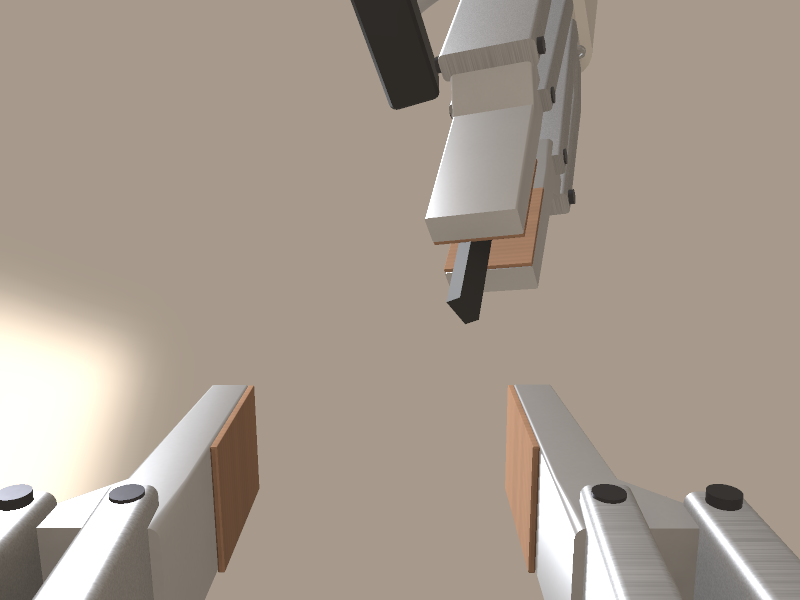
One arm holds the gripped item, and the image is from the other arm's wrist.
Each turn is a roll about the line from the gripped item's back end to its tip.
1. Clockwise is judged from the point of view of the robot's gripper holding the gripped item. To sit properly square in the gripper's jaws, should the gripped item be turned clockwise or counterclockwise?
counterclockwise

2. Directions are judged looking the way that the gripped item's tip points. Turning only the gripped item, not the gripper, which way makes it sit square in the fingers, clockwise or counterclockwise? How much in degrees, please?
18 deg counterclockwise
